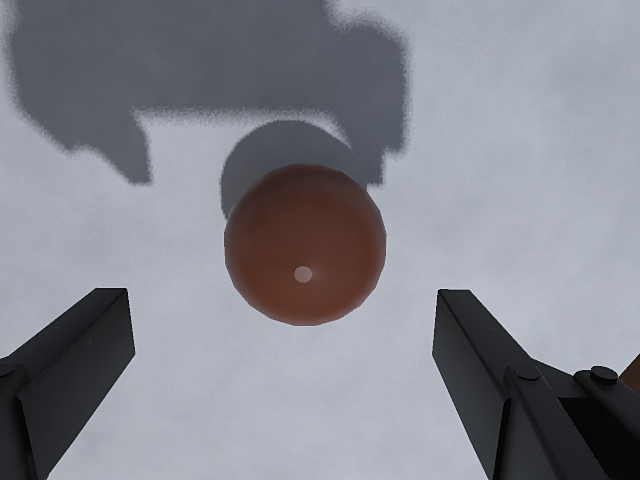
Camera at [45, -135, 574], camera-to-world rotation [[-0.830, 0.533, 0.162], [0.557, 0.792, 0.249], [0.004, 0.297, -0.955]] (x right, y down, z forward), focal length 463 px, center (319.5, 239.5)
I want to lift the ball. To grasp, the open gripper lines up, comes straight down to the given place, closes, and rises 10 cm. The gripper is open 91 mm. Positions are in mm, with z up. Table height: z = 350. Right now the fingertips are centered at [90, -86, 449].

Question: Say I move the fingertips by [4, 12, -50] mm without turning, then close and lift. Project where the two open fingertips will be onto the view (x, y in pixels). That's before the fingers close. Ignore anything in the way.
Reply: [189, 291] and [410, 292]

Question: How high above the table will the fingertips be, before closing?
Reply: 49 mm

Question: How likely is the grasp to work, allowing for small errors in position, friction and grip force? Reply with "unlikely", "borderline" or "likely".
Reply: borderline

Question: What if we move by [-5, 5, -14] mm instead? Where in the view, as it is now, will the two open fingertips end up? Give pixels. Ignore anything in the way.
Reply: [171, 306] and [447, 307]

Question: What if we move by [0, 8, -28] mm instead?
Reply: [175, 302] and [426, 303]

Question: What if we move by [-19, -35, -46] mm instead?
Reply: [156, 167] and [402, 168]
